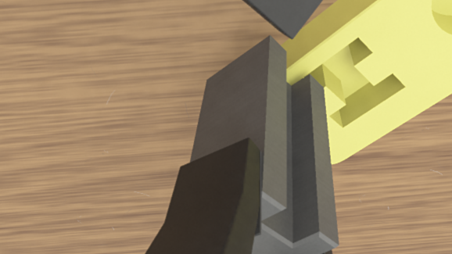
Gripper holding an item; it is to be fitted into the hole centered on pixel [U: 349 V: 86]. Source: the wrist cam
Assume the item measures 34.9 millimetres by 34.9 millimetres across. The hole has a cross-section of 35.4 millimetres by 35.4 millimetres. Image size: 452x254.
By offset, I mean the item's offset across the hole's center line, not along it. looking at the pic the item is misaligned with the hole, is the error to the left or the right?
to the left
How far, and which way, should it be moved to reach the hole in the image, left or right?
35.6 mm right
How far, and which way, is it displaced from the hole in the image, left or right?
35.6 mm left
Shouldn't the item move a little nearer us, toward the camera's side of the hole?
No
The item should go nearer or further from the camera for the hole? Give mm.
Further, 10.4 mm.
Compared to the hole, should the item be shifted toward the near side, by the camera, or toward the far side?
Toward the far side, 10.4 mm.
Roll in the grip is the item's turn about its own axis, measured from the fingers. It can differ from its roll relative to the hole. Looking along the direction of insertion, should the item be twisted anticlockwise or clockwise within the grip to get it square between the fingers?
clockwise
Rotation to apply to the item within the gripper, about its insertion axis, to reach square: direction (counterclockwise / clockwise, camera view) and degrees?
clockwise, 12°
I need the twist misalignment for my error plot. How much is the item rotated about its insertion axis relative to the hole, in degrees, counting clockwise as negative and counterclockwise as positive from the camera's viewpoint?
-2°
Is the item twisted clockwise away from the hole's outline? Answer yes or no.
Yes
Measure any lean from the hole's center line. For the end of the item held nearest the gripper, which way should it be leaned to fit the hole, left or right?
right
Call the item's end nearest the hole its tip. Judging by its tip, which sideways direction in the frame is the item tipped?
Right
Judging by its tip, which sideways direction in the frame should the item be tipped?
Left
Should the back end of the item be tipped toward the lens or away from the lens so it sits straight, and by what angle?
Toward the lens, 2°
